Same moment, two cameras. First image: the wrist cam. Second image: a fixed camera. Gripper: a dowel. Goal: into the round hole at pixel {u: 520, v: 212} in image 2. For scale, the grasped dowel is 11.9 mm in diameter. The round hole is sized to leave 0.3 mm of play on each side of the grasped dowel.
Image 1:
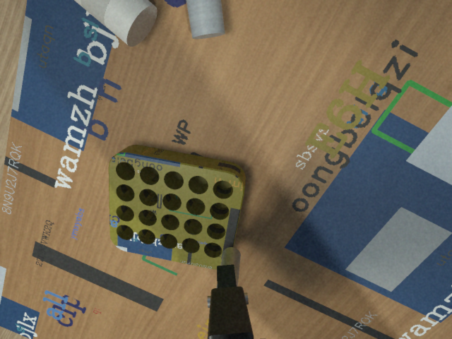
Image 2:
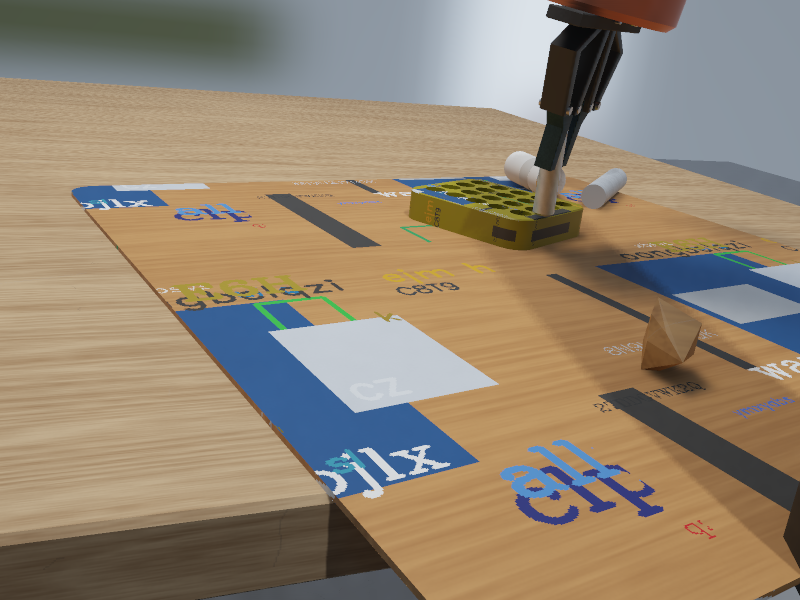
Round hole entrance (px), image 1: (213, 250)
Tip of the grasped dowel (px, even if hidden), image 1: (231, 253)
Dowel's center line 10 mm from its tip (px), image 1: (230, 263)
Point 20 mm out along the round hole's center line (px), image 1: (207, 271)
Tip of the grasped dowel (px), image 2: (542, 214)
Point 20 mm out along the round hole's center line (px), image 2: (526, 177)
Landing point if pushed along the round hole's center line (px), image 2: (542, 217)
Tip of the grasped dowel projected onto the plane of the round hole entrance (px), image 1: (232, 251)
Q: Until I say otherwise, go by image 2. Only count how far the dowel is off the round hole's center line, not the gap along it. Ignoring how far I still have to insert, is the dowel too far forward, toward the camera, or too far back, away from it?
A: It's too far forward.
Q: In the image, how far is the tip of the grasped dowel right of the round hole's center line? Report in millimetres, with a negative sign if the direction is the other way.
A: +12.2
